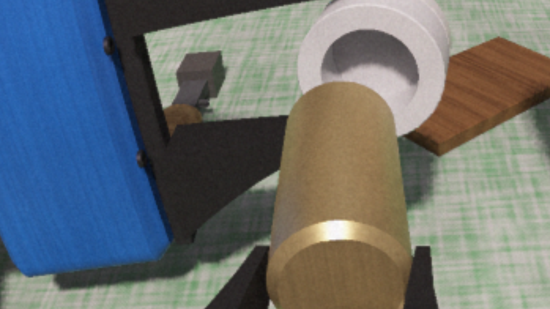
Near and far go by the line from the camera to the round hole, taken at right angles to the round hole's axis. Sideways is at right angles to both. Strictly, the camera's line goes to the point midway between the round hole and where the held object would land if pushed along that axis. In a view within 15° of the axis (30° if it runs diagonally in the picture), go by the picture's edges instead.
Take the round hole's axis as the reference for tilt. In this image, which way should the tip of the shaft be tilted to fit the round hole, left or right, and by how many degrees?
Right, 9.8 degrees
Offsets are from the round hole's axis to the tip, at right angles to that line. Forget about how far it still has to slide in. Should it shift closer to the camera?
Yes
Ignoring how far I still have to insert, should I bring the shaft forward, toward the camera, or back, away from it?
I should bring it forward.
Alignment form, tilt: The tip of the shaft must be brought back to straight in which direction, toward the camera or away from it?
The tip must be brought back 4.9° toward the camera.
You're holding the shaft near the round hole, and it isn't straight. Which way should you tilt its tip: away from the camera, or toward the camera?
toward
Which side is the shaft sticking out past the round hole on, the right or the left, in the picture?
left
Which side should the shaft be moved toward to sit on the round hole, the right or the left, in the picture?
right
